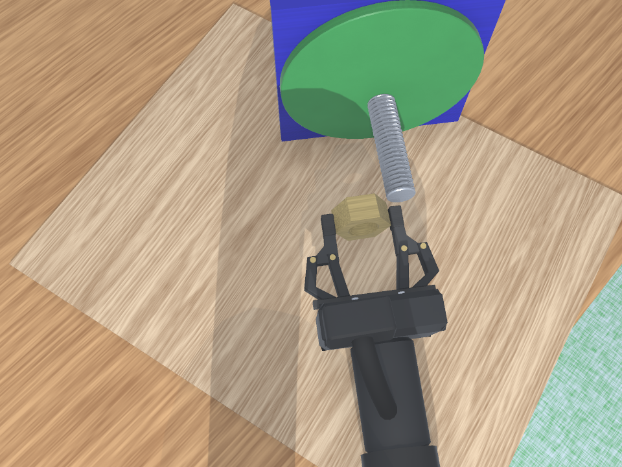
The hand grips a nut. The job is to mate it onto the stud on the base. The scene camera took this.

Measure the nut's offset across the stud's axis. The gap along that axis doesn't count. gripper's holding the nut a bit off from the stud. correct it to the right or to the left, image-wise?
to the right

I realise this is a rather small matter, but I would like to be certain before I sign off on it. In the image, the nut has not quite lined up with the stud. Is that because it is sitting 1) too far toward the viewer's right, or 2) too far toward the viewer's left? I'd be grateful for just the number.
2

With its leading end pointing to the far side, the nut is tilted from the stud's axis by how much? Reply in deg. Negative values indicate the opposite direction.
0

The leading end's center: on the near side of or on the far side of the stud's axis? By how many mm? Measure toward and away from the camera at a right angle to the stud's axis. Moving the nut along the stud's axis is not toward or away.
far side, 0.8 mm
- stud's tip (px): (401, 196)
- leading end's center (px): (358, 206)
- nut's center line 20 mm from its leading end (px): (363, 228)
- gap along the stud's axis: 0.7 mm
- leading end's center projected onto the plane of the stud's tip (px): (358, 205)
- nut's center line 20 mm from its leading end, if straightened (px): (362, 229)
